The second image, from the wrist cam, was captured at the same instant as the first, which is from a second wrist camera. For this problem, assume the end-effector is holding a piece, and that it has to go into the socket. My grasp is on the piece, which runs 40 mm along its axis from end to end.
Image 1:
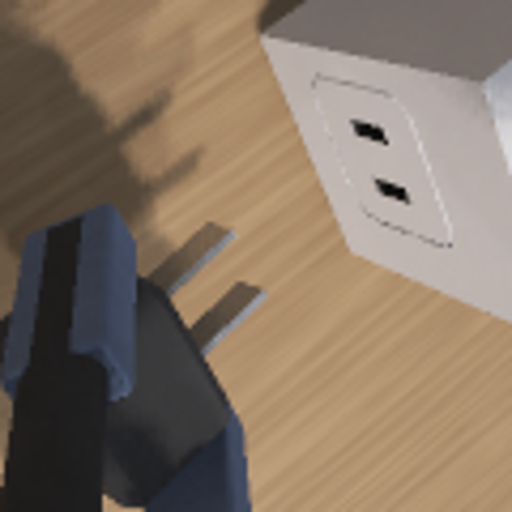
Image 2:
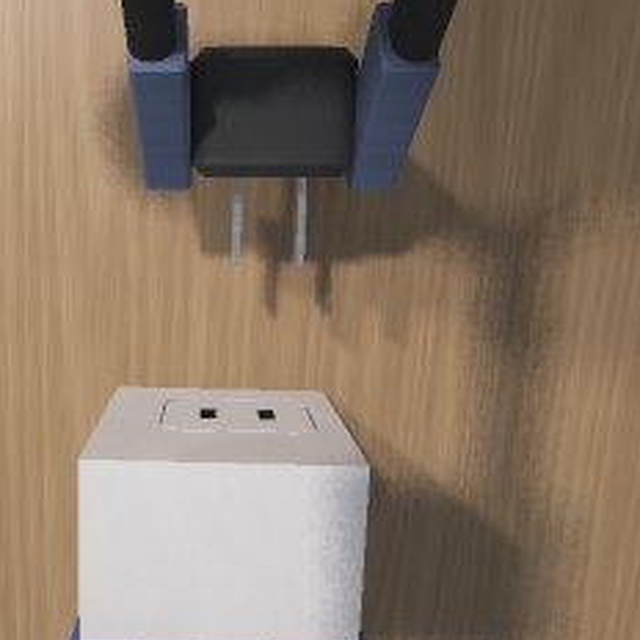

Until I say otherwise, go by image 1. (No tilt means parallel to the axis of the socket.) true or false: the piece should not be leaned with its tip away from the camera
true

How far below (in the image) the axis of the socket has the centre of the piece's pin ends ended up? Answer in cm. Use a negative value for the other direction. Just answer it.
-0.19

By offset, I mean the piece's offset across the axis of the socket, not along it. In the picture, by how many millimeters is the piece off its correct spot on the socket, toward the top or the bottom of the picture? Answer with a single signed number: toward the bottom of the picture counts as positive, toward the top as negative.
-1.9 mm

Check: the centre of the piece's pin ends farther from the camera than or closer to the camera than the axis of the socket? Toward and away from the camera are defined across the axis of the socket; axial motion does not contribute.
Closer

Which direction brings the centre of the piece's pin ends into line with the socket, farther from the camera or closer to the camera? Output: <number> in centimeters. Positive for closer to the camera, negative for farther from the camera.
-0.61

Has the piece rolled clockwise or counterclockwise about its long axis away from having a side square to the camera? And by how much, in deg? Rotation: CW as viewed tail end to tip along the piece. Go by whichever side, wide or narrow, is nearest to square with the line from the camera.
Clockwise, 35.9°
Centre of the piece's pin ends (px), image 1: (239, 258)
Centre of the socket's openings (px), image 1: (380, 161)
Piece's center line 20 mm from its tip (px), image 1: (150, 340)
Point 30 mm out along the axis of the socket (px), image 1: (250, 264)
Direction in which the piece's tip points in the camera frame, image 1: [0.70, -0.63, 0.33]
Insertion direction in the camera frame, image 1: [0.76, -0.59, 0.27]
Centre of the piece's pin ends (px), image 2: (267, 264)
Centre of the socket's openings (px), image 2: (237, 414)
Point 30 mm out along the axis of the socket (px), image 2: (241, 275)
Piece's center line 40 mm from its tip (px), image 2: (271, 53)
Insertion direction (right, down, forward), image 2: [-0.02, 0.98, 0.17]
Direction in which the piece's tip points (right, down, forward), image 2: [0.00, 0.96, 0.27]
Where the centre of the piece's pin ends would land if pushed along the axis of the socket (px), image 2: (261, 419)
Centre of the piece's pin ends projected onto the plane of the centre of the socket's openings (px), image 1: (386, 142)
